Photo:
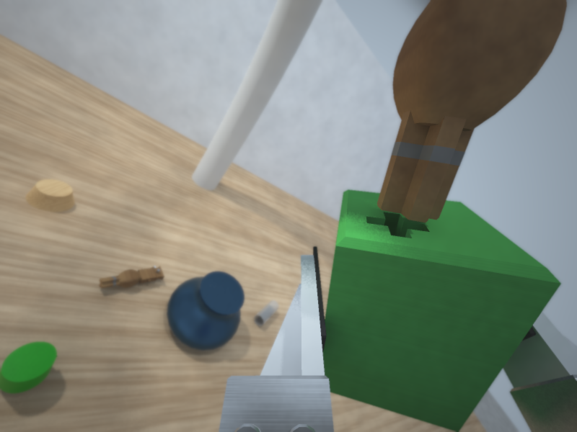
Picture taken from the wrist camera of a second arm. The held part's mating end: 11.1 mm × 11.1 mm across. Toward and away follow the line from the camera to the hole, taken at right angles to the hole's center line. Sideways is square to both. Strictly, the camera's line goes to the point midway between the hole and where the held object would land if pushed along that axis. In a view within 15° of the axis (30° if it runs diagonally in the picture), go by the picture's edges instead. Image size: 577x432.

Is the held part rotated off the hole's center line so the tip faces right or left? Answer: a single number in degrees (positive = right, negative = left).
-3

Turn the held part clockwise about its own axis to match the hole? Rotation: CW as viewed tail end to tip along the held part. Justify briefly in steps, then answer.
Across its tip, its midline runs from (379, 208) to (432, 217)
Matched to the hole, that would run from (379, 207) to (434, 218)
So it's rolled about 7° counterclockwise
Answer: yes

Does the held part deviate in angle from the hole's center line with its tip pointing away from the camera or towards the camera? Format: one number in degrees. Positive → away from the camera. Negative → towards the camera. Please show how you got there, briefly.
If it were straight, the held part would be seen about 71° from end-on
It's seen about 78° from end-on
Its tail end leans 78 - 71 = 7° away from the camera, so its tip points towards the camera
Answer: -7

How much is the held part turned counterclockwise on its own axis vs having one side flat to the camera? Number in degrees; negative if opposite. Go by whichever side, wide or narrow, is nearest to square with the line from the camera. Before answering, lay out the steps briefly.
Across its tip, its midline runs from (379, 208) to (432, 217)
Square to the camera, that would run from (379, 205) to (435, 220)
So it's rolled about 24° counterclockwise
Answer: 24

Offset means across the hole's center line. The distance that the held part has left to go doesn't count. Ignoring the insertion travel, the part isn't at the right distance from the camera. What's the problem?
It's too far from the camera.

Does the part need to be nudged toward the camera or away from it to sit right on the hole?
Toward it

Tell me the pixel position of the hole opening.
(396, 223)

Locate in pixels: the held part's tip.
(405, 212)

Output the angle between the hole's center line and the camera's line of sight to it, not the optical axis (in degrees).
68

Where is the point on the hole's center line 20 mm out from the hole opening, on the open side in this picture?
(424, 115)

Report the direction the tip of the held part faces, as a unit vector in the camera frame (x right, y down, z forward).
[-0.15, 0.94, 0.32]

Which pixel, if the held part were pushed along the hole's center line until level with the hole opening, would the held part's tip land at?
(403, 221)

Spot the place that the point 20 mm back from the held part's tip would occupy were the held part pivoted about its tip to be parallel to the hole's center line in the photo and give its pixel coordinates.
(436, 102)

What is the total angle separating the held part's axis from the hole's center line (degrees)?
8
